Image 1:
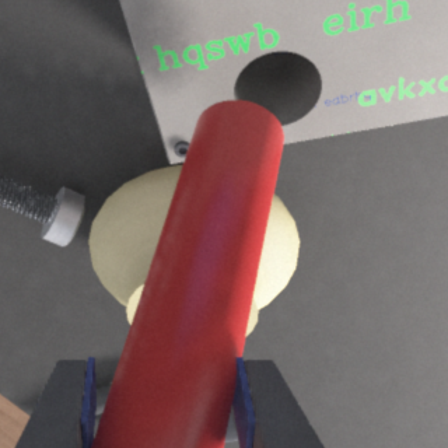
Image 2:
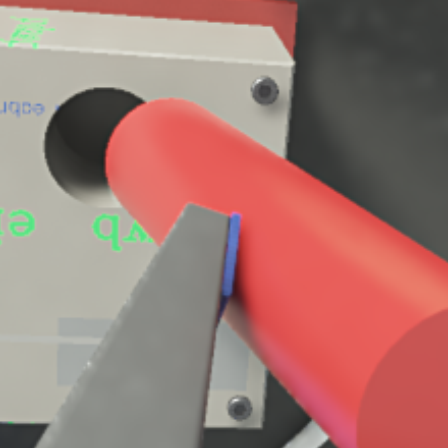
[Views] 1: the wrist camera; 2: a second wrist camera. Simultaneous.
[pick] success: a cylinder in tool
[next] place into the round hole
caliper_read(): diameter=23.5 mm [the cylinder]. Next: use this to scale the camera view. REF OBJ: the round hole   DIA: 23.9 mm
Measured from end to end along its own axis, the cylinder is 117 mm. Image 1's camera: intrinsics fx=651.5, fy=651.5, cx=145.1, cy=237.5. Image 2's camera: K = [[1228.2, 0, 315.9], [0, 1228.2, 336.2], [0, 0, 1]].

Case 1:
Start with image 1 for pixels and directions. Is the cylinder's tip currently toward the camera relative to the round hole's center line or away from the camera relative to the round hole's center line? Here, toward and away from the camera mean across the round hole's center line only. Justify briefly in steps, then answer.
Image 1: tip at (239, 135), round hole at (277, 90)
Image 2: tip at (169, 162), round hole at (106, 148)
Let g be the gap along the axis, d the offset away from image 1's camera, and s the offset to the right in image 1
s ≈ -11.4 mm
In image 1 it looks 9.6 mm out along the axis: 0.54 g + 0.84 d + 0.05 s = 9.6
In image 2 it looks 1.4 mm out along the axis: 0.25 g - 0.97 d - 0.01 s = 1.4
Solving: g = 14.9 mm, d = 2.5 mm
Final answer: Away

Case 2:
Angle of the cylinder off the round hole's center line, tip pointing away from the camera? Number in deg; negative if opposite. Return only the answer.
-4

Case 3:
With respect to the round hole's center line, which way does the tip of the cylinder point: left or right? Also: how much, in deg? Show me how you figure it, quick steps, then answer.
Tip at (239, 135)
50 mm back along its center line: (199, 287)
If it were straight, that would be at (248, 276)
The difference has a component of 51.1 px left
At about 4.68 px/mm, that's 51.1 / 4.68 = 10.9 mm
Its back end leans asin(10.9 / 50) = 13° that way, so its tip points right
Final answer: Right, 13°

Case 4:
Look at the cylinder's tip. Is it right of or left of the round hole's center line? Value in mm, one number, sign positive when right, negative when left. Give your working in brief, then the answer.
Tip at (239, 135), round hole at (277, 90)
Gap along the axis ≈ 14.7 mm
Pushed straight in, it lands at (236, 104)
Its miss has a component of 41.8 px left
Scale that way ≈ 3.67 px/mm
Offset = 41.8 / 3.67 = 11.4 mm
Final answer: -11.4
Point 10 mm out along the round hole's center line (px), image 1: (280, 111)
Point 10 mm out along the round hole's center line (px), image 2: (106, 162)
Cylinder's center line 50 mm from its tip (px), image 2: (255, 235)
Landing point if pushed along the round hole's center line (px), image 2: (167, 142)
